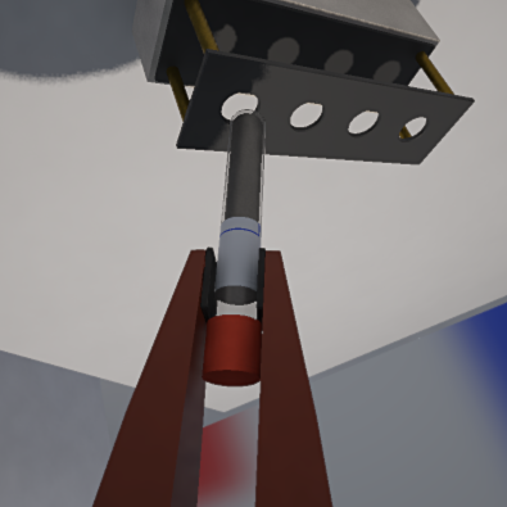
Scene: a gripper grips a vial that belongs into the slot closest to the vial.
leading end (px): x=248, y=121
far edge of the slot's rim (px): x=246, y=122
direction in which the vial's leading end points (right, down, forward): [0.02, -0.87, 0.49]
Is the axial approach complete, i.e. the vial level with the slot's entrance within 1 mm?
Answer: no
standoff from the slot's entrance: 14.9 mm
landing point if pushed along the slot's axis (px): x=234, y=89
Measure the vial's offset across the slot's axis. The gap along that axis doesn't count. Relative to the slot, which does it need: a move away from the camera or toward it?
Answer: away
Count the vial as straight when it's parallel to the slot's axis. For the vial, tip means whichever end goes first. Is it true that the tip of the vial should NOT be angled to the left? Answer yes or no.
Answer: no
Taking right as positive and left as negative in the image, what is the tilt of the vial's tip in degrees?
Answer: 19°
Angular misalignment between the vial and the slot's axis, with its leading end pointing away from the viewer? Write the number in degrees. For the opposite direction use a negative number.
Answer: 7
